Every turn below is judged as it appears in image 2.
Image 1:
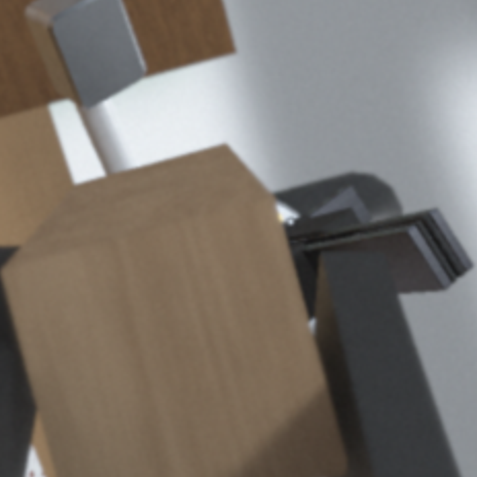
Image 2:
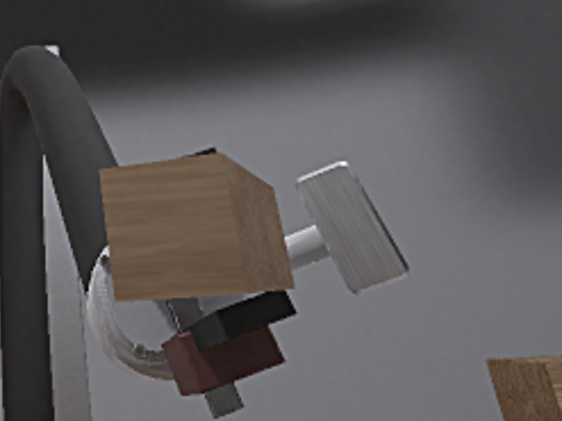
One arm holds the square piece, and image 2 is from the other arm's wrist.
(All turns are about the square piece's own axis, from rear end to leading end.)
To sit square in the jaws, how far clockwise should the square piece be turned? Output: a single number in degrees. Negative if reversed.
-16
